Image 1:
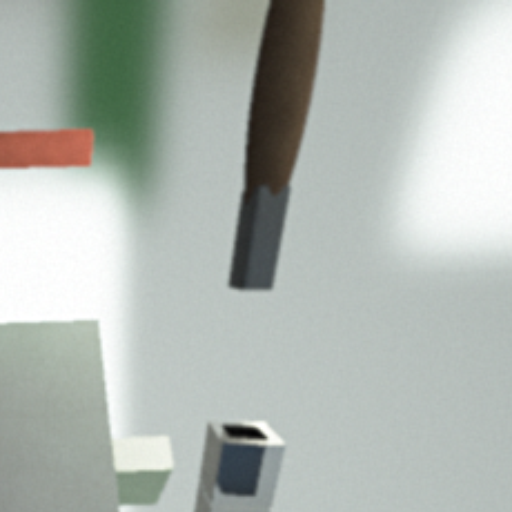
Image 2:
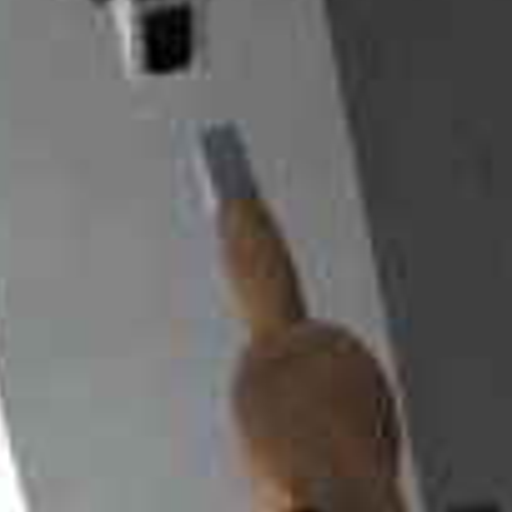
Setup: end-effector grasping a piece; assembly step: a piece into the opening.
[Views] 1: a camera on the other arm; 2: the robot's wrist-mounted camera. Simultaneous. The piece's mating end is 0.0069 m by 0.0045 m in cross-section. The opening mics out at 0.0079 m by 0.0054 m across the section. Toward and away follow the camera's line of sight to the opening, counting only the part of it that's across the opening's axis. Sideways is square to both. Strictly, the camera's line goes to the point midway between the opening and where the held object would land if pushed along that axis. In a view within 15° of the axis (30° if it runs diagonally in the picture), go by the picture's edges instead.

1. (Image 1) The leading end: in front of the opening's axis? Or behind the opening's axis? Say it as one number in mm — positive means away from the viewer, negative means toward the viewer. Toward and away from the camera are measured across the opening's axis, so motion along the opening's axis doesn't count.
1.8
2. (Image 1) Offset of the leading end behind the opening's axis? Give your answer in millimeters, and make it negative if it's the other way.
1.8
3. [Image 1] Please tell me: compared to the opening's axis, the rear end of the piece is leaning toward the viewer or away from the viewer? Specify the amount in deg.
Toward, 1 degree
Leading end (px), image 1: (249, 288)
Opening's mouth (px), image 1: (244, 432)
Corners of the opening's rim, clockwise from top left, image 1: (221, 424), (255, 425), (269, 440), (232, 438)
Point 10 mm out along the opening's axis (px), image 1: (256, 365)
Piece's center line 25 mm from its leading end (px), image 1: (286, 62)
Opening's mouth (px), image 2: (169, 41)
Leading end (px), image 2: (217, 153)
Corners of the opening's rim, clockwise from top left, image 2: (145, 14), (192, 6), (191, 67), (146, 74)
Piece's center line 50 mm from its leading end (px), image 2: (329, 481)
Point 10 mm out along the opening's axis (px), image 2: (182, 86)
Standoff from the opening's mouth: 20.1 mm
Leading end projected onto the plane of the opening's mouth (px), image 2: (188, 57)
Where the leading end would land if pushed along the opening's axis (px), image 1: (225, 426)
